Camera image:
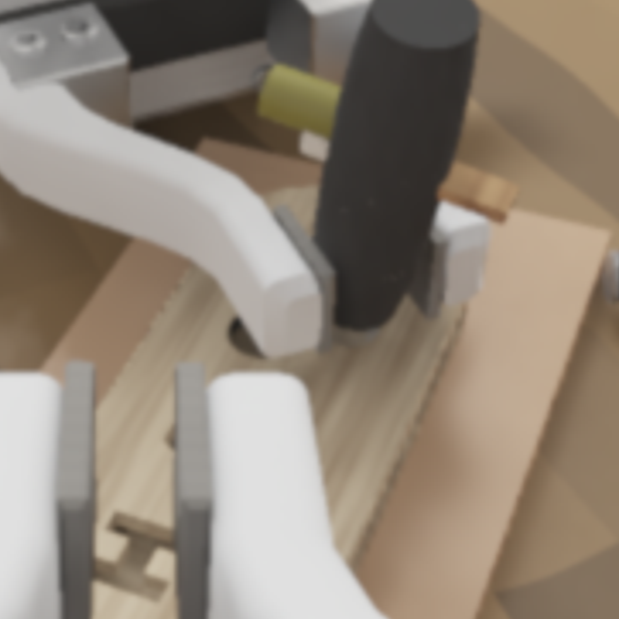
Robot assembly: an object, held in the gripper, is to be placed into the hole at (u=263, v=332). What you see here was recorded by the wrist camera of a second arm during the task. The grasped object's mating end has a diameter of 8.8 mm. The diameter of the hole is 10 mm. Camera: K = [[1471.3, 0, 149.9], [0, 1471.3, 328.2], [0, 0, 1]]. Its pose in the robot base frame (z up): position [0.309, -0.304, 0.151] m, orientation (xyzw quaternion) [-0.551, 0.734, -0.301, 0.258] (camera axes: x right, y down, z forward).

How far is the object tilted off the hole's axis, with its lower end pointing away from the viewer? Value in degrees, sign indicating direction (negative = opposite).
9
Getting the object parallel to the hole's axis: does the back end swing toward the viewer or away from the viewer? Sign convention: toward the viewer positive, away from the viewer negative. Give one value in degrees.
-9
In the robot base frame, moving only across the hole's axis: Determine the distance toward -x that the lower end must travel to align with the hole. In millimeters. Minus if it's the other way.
-3.2
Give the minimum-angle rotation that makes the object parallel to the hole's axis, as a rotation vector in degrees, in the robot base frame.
[-3, 10, 0]
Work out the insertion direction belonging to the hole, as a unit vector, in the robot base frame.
[0.00, 0.00, -1.00]
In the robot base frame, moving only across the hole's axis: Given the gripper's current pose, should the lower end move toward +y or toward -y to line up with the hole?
+y
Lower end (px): (347, 322)
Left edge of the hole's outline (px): (226, 331)
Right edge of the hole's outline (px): (300, 334)
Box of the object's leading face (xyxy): [316, 297, 378, 346]
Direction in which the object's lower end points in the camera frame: [-0.05, 0.61, 0.79]
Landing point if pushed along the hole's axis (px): (347, 331)
